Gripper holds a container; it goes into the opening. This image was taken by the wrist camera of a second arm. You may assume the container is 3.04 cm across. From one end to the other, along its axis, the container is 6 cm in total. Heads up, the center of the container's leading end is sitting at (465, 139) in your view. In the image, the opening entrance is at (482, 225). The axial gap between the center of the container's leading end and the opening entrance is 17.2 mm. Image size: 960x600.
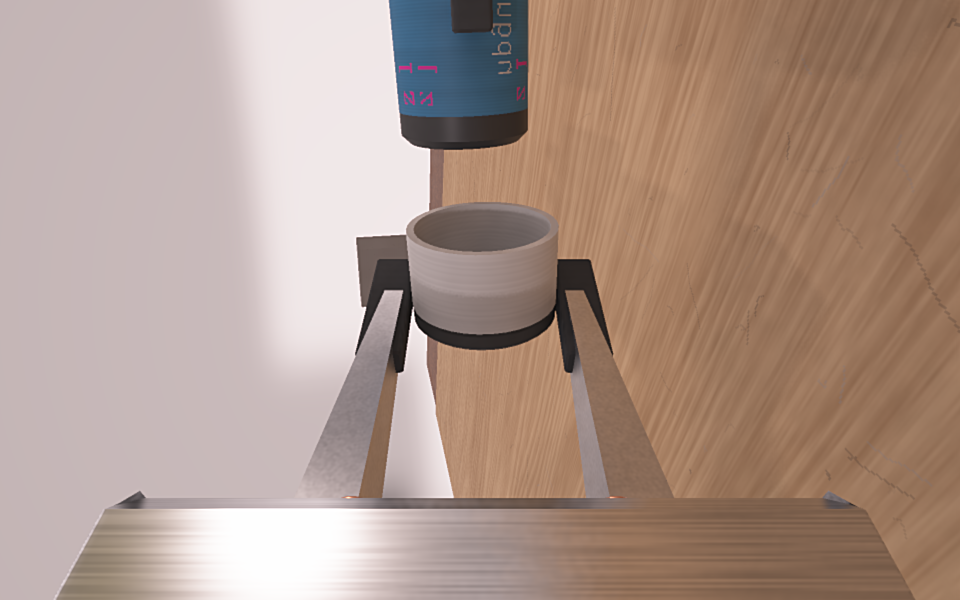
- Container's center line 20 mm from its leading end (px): (460, 49)
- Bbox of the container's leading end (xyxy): [410, 131, 519, 149]
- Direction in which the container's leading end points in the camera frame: [0.03, 0.91, 0.42]
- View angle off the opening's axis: 70°
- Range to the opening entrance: 12.8 cm
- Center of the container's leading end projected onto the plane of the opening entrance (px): (467, 208)
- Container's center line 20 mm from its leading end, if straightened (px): (461, 49)
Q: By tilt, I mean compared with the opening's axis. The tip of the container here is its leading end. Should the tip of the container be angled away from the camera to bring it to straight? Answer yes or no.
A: yes
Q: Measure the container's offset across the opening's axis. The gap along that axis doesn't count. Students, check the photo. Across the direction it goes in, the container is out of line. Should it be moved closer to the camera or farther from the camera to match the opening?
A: Closer
